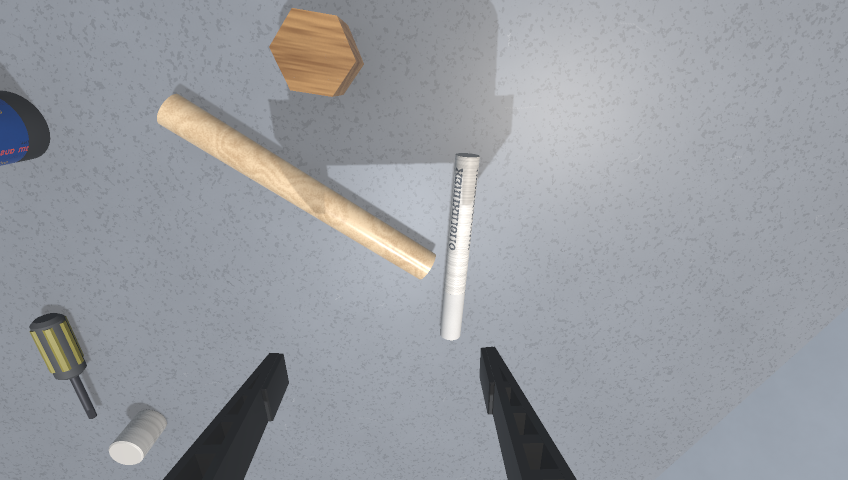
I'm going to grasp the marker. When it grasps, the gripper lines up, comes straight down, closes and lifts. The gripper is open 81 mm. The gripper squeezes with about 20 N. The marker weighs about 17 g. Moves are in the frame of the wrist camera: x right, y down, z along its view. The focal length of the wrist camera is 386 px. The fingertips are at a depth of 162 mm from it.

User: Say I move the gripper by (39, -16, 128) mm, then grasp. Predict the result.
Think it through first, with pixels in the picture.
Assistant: Open fingertips: (399, 289) and (507, 287)
Their height above the table: 7 mm
Way in: clear.
The fingers overlap it by 9 mm from their tips.
Width at the pads: 16 mm
Once gripped, the pads press on it head-on.
Weight: about 17 g
Center of mass: (458, 253), 29 mm horizontally from the middle of where it's gripped
The pads can hold that.
Answer: It's held firmly, and lifts cleanly.

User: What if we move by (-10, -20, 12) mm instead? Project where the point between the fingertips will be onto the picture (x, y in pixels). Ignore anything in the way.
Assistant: (363, 312)

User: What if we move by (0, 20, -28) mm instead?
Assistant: (375, 448)
